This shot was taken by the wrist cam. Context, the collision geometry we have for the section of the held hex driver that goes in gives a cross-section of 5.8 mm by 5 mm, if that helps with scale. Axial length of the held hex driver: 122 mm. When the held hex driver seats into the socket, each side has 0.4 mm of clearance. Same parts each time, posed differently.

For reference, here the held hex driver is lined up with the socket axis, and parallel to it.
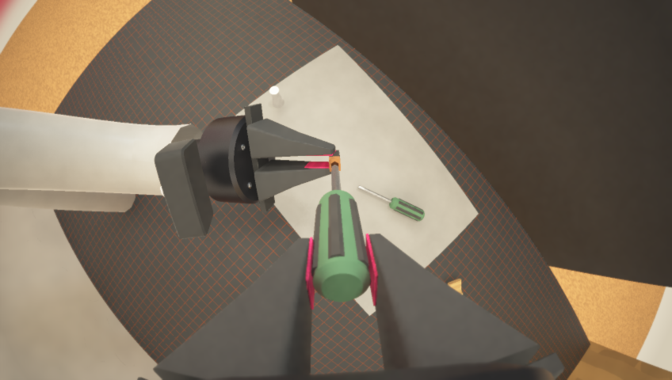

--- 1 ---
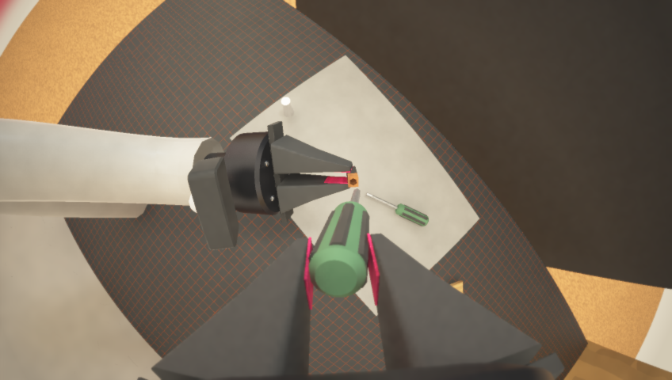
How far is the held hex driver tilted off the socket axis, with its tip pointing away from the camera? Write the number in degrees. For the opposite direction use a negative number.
12

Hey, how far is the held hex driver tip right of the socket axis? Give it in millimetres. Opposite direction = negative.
1.1

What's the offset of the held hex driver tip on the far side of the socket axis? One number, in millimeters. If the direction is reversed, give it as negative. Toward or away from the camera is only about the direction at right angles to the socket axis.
-0.8

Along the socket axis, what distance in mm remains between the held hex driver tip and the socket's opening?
23.1 mm

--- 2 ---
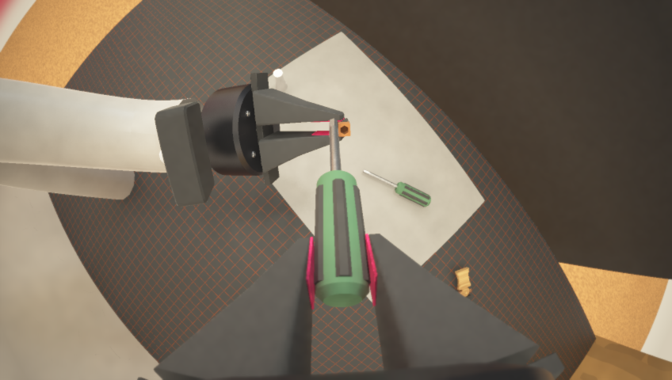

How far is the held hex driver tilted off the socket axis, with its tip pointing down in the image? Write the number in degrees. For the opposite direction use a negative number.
-21

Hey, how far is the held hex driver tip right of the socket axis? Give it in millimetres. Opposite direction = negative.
-8.2

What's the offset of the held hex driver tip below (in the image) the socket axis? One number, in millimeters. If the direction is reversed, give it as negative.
-8.2

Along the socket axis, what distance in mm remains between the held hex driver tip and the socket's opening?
Can't tell exactly from nearly end-on: roughly 0 to 21 mm. A look from the side would settle it.

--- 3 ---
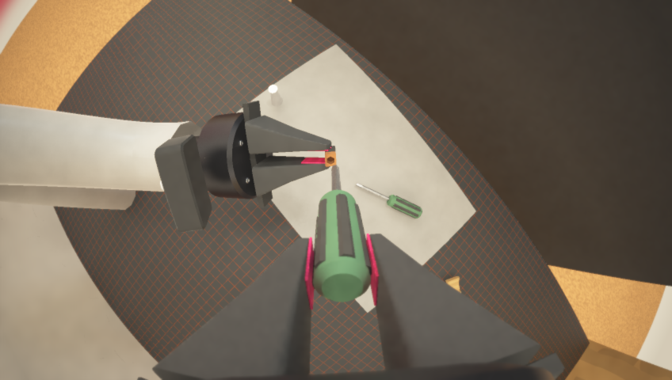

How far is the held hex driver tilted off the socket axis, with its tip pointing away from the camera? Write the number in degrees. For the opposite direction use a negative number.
0

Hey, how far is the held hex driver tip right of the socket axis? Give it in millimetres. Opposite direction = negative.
3.2

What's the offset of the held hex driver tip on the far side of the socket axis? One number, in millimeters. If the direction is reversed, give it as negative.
2.4

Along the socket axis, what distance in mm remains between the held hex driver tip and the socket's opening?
Can't tell exactly at this size: roughly 0 to 20 mm. A closer look would settle it.

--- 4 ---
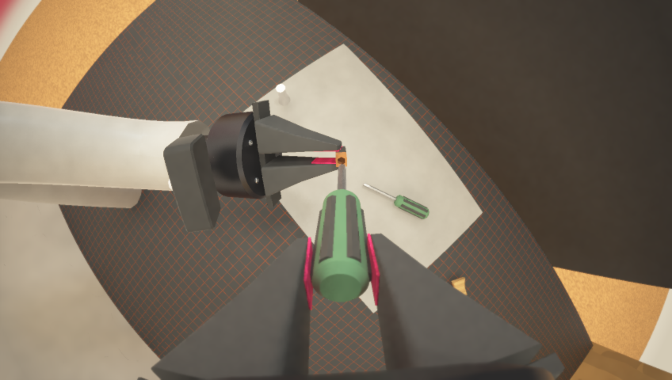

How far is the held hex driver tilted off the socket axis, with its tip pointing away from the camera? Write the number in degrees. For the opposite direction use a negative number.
0

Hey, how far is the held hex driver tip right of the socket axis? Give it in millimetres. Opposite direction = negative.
0.2

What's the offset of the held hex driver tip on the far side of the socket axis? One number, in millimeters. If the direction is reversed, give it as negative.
1.5

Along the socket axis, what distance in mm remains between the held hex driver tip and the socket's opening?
Can't tell exactly at this size: roughly 0 to 19 mm. A closer look would settle it.

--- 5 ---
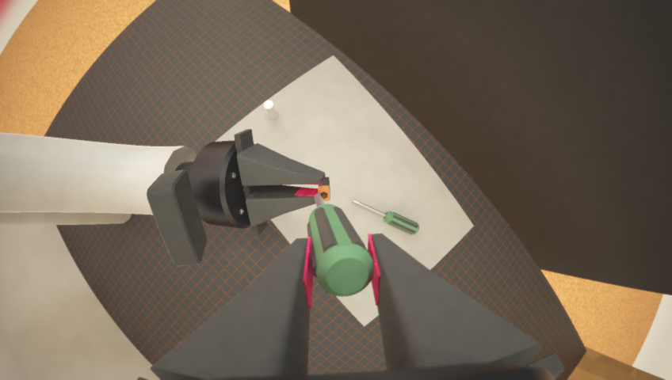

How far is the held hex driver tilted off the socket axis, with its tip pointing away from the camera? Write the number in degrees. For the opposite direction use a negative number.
13

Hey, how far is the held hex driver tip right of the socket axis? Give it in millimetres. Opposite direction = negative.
-4.6

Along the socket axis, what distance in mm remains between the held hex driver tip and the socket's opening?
2.2 mm

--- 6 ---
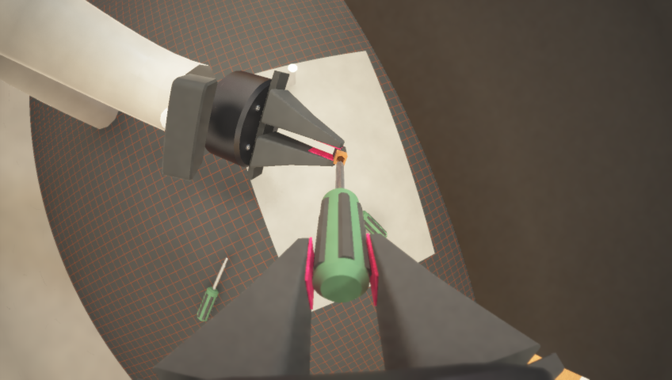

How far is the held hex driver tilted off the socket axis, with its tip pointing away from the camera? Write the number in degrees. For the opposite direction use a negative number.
-1

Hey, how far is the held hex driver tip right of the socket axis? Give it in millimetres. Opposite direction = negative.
-0.9

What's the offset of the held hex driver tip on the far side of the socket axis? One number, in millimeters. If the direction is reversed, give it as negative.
1.0

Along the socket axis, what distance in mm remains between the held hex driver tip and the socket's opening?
Can't tell exactly at this size: roughly 0 to 17 mm. A closer look would settle it.

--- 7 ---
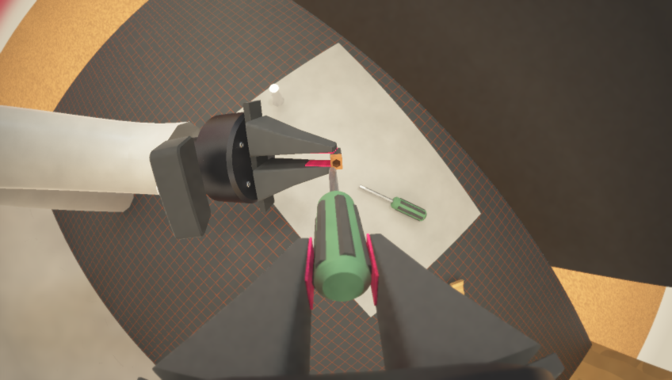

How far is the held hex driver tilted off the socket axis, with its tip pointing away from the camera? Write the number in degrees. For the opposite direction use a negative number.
1

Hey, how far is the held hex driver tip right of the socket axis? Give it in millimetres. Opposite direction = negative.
-3.2

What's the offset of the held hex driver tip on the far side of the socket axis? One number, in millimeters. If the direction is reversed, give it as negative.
5.1

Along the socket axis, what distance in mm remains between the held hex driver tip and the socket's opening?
0.2 mm
